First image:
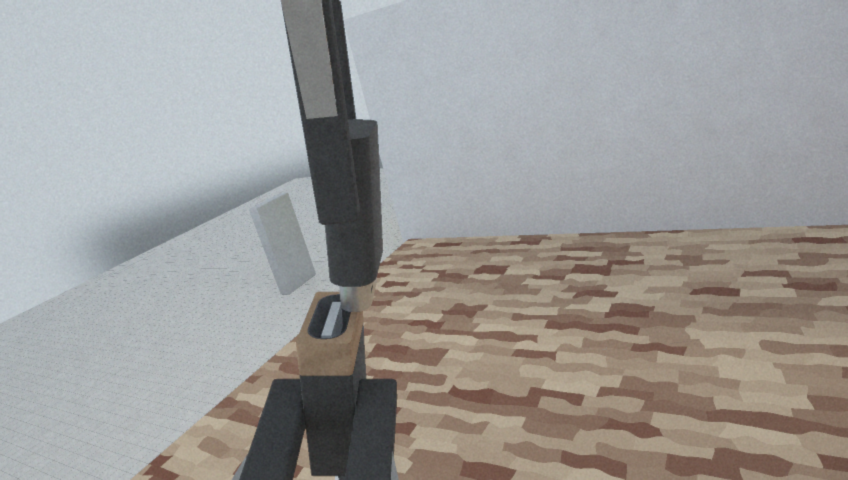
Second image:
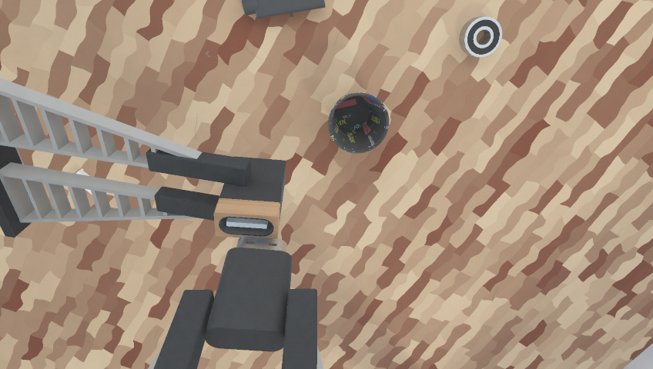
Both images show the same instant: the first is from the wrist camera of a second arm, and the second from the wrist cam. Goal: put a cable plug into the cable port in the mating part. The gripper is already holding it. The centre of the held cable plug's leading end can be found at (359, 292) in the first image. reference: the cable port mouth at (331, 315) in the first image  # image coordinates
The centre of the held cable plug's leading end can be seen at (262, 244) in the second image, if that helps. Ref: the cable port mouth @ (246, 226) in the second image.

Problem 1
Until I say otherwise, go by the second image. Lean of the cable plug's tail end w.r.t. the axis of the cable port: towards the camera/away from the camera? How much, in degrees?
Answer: 0°
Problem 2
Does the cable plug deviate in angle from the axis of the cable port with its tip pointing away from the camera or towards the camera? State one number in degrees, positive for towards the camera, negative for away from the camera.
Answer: 0
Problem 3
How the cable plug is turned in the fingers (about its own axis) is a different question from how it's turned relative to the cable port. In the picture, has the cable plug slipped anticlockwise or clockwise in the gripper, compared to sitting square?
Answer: clockwise
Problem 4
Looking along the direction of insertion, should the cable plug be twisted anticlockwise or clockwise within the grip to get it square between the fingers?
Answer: anticlockwise
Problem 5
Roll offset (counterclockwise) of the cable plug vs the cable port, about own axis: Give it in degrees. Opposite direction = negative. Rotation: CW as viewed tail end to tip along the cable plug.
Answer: -1
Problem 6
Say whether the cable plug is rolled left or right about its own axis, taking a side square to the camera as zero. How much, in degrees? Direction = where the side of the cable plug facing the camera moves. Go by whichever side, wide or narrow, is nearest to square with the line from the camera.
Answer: 5° left
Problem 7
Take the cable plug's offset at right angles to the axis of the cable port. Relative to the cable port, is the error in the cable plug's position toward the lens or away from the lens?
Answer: Away from the lens
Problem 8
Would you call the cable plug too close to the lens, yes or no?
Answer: No
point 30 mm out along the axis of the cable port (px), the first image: (322, 204)
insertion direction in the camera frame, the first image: [0.00, 0.92, 0.39]
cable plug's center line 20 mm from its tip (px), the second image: (255, 282)
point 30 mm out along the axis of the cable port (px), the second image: (232, 285)
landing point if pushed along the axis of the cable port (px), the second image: (263, 239)
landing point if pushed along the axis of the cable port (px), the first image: (360, 301)
